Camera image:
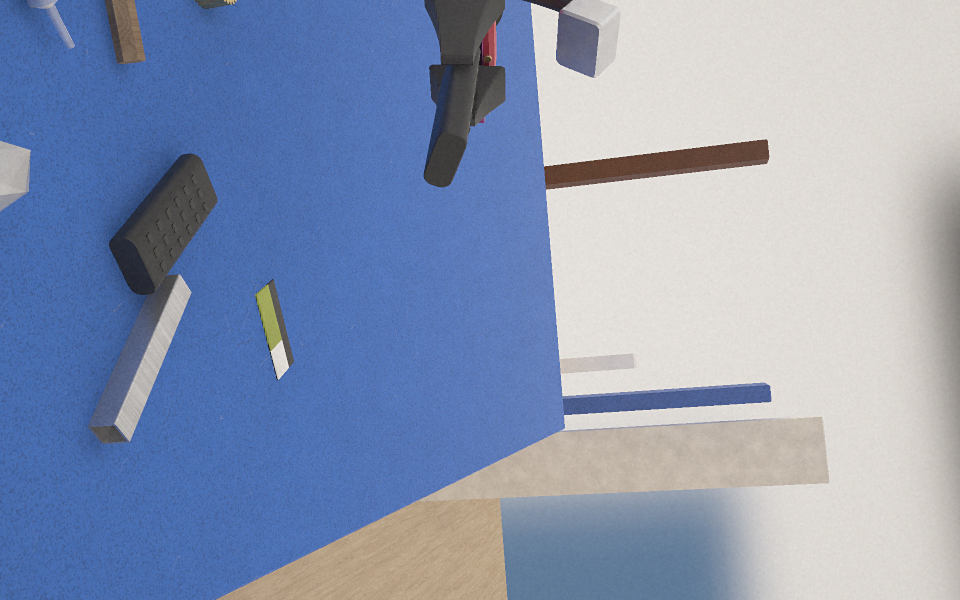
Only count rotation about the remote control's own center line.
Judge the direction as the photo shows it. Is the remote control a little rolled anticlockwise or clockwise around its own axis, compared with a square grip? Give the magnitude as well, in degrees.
20° clockwise
